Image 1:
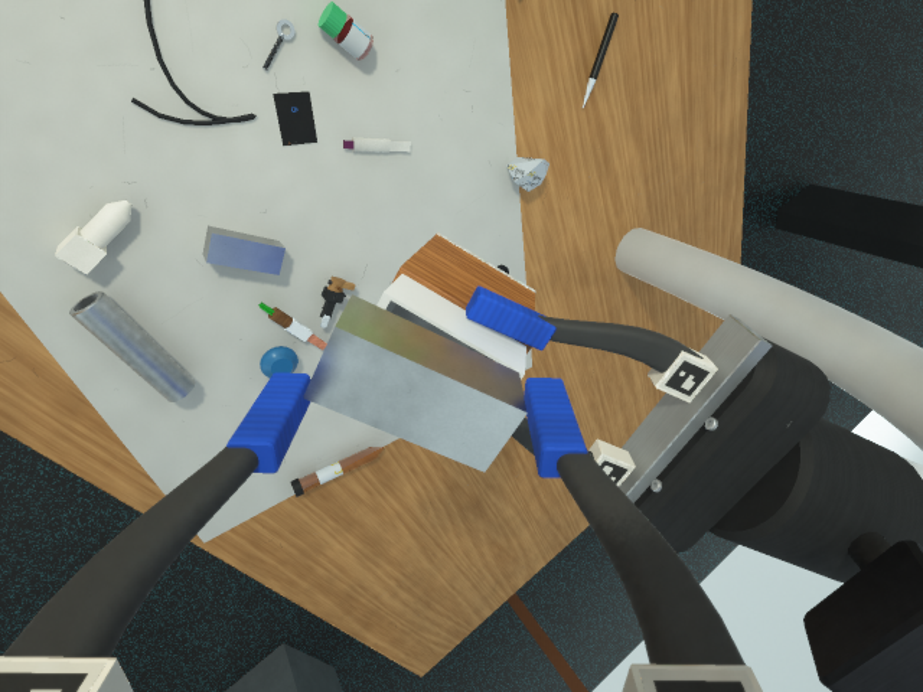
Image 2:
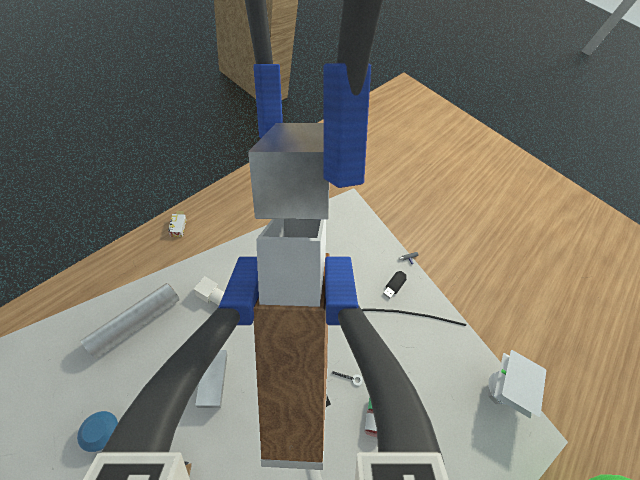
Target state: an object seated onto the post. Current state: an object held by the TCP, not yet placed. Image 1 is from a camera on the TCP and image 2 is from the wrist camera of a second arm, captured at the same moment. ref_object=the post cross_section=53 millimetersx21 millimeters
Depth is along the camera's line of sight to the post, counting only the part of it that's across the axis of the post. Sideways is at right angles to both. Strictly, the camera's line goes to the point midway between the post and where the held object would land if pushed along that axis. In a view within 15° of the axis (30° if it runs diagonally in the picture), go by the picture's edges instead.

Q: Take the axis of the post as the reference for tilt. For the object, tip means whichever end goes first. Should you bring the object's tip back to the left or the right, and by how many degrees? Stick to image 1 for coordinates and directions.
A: The right, 10°
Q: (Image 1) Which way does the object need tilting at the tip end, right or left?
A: Right
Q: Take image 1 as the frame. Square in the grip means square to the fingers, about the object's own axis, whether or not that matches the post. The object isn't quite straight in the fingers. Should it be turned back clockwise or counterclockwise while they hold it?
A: It should be turned back counterclockwise, 27 degrees.
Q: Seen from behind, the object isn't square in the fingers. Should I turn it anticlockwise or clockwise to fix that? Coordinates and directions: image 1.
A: anticlockwise
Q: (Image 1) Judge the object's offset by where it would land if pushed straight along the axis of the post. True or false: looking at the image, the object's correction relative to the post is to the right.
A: True
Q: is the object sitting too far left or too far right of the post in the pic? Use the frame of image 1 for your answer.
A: too far left
